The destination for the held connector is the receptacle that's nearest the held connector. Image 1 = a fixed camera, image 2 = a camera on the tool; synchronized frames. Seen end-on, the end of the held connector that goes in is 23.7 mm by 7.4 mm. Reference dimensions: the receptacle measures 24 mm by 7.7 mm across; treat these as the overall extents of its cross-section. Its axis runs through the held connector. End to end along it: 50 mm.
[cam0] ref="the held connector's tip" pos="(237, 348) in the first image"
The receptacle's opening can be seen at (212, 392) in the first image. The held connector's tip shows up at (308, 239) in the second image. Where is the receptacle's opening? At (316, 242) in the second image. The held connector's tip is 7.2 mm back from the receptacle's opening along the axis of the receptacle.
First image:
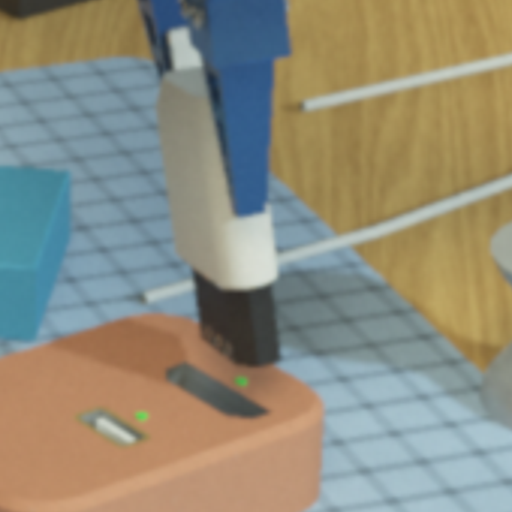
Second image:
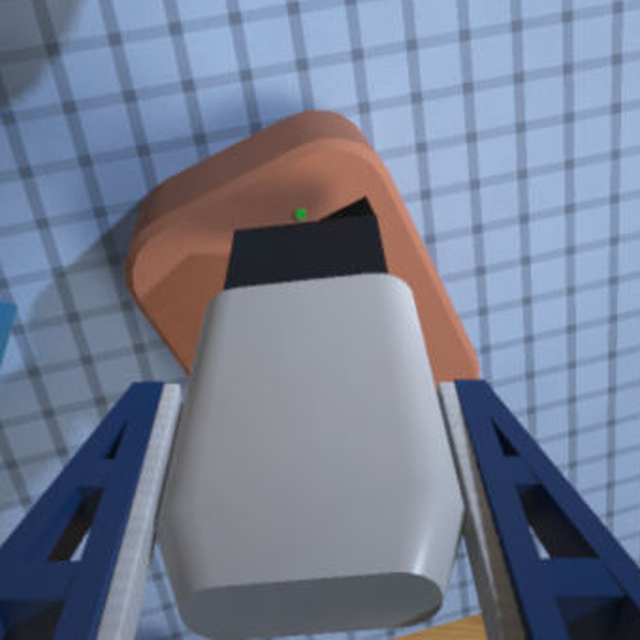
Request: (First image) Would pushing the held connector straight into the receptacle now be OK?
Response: Not yet. Tilt the held connector's tail end 9° right and 6° toward the camera, pivoting on its tip. Twist it 18° counterclockwise, as seen from its tail end. Move the held connector 4.1 mm left and 3.8 mm toward the camera. Then push it straight in.
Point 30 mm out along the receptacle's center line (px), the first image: (217, 241)
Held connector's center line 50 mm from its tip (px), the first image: (201, 83)
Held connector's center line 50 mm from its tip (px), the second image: (310, 604)
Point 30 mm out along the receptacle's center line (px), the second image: (353, 360)
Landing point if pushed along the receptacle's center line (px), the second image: (302, 218)
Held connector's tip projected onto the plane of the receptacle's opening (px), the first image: (235, 383)
